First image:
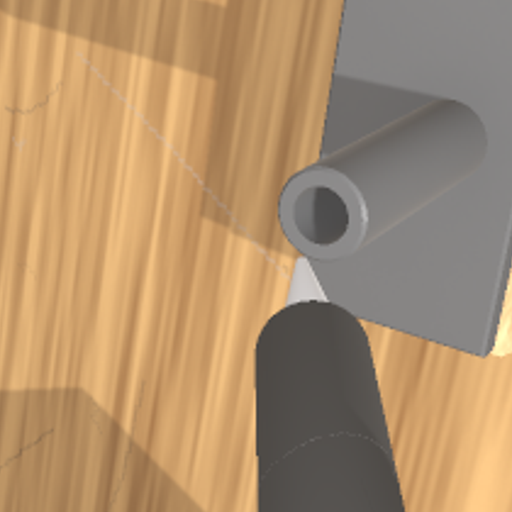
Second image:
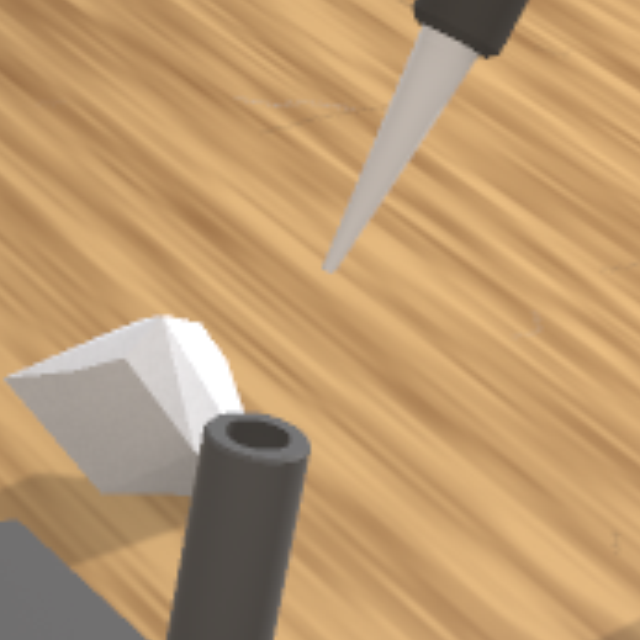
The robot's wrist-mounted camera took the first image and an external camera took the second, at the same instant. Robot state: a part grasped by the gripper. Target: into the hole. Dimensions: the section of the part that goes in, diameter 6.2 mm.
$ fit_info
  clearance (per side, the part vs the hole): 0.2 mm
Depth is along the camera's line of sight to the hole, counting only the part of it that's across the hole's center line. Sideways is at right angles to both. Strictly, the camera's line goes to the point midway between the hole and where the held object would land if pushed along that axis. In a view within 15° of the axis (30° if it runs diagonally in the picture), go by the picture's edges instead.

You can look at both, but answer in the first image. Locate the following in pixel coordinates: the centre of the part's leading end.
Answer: (302, 262)
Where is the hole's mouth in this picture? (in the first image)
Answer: (320, 215)
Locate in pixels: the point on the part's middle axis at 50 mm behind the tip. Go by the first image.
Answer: (326, 472)
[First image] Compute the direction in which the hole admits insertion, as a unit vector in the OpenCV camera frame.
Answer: [0.45, -0.32, 0.83]
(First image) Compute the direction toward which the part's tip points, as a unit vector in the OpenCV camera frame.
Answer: [0.00, -0.35, 0.94]
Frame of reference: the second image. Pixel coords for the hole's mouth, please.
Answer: (257, 434)
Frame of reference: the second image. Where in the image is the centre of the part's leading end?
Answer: (327, 271)
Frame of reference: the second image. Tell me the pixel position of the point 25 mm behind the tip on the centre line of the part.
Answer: (449, 42)
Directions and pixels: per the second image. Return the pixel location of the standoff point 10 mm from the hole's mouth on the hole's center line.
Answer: (275, 342)
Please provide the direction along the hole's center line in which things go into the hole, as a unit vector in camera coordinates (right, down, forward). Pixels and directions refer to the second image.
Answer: [-0.17, 0.89, 0.43]
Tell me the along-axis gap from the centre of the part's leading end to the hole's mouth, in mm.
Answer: 16.6 mm
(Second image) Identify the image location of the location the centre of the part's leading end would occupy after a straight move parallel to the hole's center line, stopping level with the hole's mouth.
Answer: (297, 424)
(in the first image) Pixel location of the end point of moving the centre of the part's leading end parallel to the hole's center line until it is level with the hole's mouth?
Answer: (367, 221)
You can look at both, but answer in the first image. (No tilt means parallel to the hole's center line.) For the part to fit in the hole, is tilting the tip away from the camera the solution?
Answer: No
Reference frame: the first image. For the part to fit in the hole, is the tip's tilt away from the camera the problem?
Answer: Yes
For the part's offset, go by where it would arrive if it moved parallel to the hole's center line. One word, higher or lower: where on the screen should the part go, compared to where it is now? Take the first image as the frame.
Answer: higher
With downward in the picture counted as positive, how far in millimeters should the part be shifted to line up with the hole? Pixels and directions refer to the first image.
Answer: -3.2 mm
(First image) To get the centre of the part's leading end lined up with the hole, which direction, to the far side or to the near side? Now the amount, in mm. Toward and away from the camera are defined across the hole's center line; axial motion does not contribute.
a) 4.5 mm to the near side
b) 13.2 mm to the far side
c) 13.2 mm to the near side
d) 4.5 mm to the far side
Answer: d
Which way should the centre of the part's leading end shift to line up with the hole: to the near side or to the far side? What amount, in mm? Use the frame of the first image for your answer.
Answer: far side, 4.5 mm
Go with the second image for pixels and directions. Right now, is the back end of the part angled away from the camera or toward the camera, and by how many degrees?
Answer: Away from the camera, 21 degrees
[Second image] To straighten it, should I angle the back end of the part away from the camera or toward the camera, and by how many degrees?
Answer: Toward the camera, 21 degrees
